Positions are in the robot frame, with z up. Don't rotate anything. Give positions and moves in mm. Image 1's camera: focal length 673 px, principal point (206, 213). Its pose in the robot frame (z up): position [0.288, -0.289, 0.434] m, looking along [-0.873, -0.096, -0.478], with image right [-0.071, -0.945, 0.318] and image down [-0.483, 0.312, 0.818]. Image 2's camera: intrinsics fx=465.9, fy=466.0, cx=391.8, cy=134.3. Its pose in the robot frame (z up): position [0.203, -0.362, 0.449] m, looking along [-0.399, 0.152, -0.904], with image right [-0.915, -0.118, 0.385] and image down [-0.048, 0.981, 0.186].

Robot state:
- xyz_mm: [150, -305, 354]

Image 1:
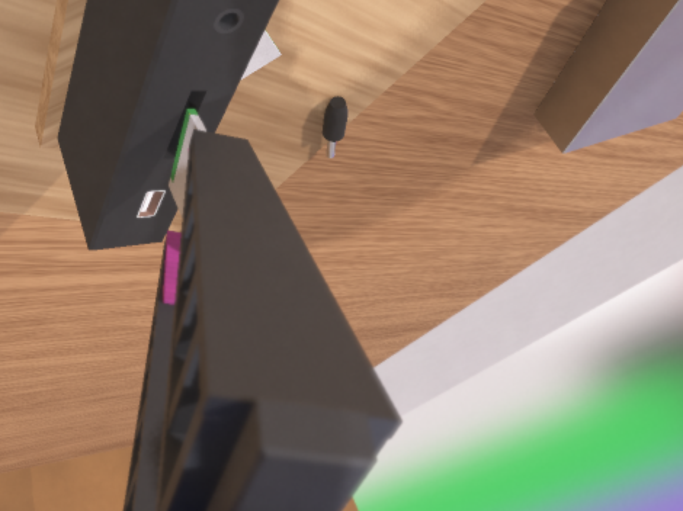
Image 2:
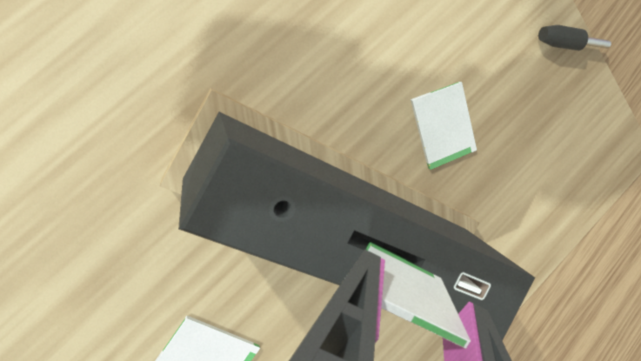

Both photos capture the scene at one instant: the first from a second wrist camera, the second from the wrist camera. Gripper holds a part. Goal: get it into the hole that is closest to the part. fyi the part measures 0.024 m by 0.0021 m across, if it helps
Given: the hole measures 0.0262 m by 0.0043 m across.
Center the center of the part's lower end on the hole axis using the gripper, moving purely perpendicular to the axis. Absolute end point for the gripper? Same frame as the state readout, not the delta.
[154, -307, 354]
